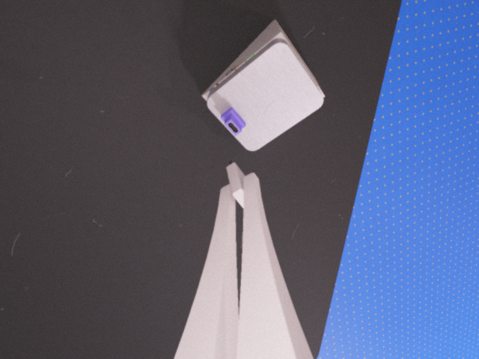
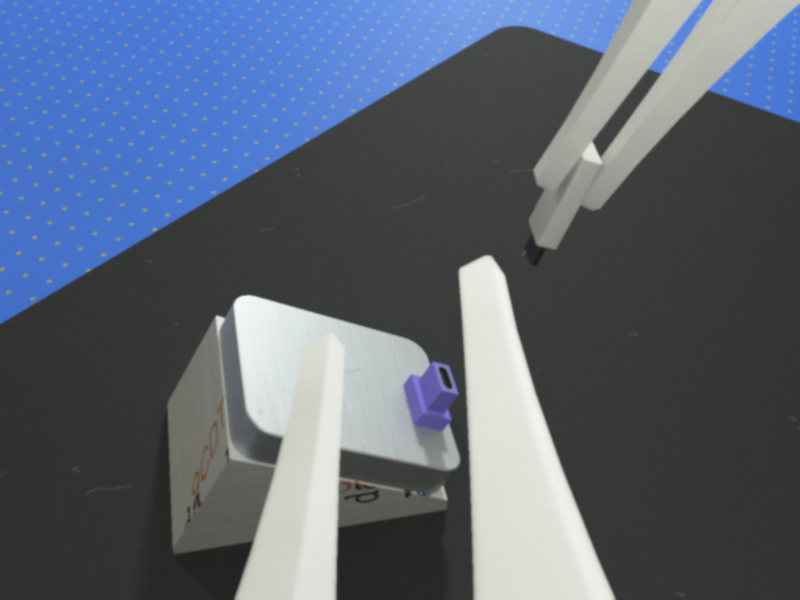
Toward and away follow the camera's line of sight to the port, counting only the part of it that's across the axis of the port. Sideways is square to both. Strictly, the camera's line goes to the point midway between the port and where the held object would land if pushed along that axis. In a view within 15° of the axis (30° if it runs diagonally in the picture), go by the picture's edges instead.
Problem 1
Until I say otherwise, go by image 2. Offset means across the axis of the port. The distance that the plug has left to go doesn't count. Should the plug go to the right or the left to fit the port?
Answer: It should go to the right.

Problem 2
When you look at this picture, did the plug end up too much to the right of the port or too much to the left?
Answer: left

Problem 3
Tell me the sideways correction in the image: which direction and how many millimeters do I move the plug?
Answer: Right, 1.4 mm

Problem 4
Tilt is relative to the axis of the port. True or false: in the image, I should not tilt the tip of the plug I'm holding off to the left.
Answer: False

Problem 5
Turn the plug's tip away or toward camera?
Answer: toward

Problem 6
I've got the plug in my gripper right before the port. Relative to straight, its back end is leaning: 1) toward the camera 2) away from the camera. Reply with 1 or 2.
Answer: 1

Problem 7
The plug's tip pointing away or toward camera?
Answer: away

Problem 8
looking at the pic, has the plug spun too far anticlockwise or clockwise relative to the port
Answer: clockwise

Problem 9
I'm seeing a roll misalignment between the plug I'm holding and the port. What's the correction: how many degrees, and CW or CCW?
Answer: 7° CCW
